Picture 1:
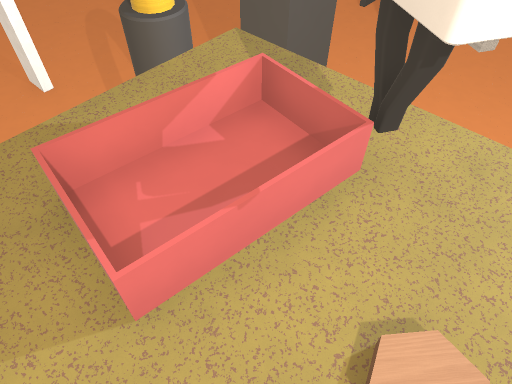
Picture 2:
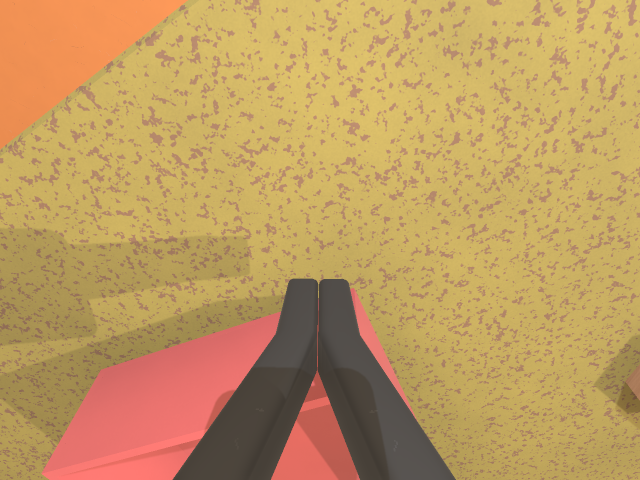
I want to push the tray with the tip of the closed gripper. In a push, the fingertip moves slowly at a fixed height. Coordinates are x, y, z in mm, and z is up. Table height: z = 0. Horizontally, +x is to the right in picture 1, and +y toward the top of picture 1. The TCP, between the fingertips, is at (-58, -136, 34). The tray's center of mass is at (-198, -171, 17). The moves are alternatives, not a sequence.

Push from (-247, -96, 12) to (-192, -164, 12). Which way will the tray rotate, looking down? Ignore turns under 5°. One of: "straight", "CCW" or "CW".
CW

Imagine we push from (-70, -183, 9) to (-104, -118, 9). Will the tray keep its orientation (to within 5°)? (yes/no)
no

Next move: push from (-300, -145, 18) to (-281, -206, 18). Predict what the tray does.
It slides, and turns counterclockwise by about 25° (seen from above).

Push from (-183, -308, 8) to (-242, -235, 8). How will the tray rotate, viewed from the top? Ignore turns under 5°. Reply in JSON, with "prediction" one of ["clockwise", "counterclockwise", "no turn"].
{"prediction": "clockwise"}

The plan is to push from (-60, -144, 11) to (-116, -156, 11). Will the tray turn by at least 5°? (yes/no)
no

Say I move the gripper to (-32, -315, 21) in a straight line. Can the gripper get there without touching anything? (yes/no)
yes

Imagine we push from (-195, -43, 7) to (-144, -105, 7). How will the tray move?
It slides, and turns clockwise by about 25° (seen from above).

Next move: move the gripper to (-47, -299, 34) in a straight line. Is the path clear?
Yes.

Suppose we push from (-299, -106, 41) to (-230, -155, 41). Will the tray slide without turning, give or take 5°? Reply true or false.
true

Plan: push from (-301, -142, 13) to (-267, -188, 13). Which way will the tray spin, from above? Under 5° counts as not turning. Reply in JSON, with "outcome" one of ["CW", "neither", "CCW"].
{"outcome": "CCW"}
